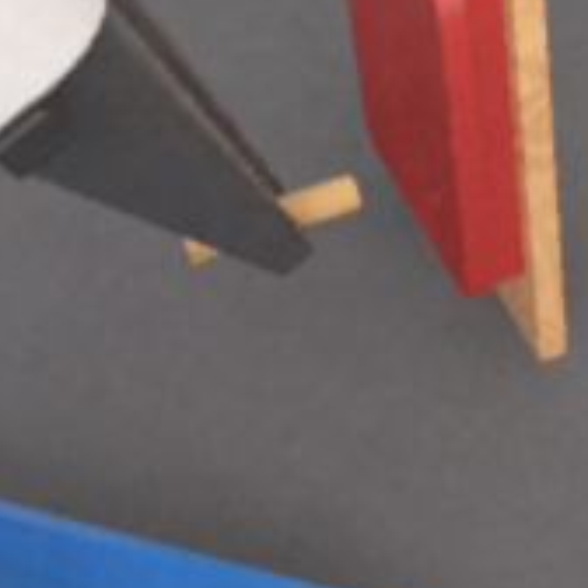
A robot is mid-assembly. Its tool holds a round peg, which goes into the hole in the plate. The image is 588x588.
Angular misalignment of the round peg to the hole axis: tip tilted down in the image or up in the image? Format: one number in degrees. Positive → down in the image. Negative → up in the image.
-1
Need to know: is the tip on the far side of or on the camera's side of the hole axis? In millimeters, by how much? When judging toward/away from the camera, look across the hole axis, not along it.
Unclear from this view: somewhere between 15.0 mm to the camera's side and 2.0 mm to the camera's side. A closer look or another angle would help.
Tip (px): (354, 191)
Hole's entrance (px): (435, 200)
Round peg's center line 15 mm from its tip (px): (271, 218)
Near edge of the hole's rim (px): (440, 199)
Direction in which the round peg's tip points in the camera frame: [0.88, -0.30, 0.36]
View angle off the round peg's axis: 81°
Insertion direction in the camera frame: [0.89, -0.28, 0.36]
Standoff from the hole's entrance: 15.0 mm
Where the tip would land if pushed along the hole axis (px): (433, 167)
